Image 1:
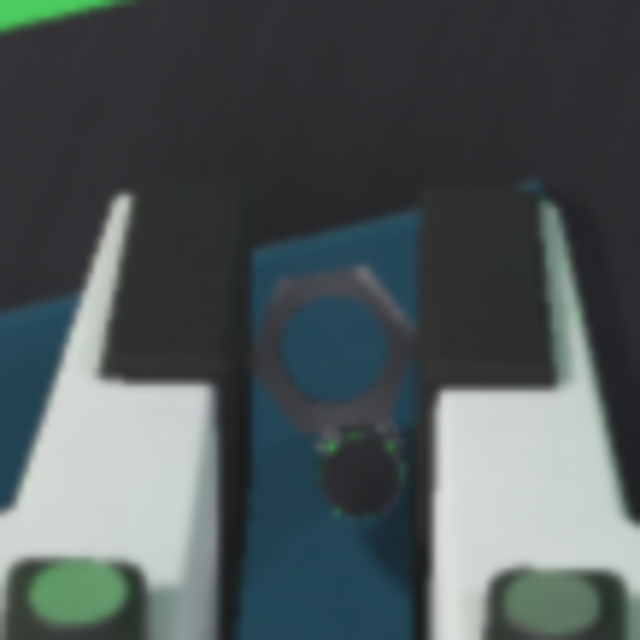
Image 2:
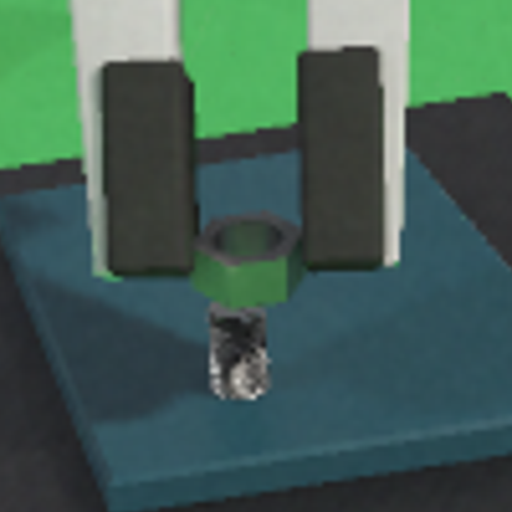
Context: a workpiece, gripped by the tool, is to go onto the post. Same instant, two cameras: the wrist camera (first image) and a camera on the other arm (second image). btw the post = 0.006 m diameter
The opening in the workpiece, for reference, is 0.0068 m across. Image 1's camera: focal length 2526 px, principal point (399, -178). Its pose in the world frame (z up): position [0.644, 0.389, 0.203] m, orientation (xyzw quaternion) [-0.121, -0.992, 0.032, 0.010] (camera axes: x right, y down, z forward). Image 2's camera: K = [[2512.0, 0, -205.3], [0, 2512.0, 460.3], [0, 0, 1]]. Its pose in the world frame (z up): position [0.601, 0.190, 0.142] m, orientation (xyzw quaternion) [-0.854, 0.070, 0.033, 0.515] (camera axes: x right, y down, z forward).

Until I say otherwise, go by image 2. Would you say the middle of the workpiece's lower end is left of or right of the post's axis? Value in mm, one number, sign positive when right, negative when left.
1.5

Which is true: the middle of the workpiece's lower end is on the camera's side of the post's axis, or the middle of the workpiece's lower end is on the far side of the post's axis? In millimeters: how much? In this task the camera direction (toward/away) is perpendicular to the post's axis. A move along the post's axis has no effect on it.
Camera's side, 9.6 mm

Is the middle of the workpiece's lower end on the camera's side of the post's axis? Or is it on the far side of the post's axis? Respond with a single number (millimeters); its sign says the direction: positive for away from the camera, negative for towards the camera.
-9.6

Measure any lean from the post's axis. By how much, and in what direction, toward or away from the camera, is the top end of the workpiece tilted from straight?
6° toward the camera

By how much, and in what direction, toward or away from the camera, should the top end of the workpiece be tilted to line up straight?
6° away from the camera
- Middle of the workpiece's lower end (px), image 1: (334, 347)
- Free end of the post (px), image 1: (360, 476)
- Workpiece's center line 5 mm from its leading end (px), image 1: (333, 350)
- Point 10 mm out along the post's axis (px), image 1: (360, 506)
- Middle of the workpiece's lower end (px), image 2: (250, 283)
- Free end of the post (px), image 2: (236, 305)
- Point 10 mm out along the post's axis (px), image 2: (231, 216)
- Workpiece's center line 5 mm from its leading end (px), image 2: (247, 238)
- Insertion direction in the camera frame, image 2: [0.13, 0.87, 0.47]
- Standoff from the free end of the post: 6.9 mm
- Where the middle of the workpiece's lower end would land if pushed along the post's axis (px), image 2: (253, 346)
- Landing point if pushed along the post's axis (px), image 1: (335, 333)
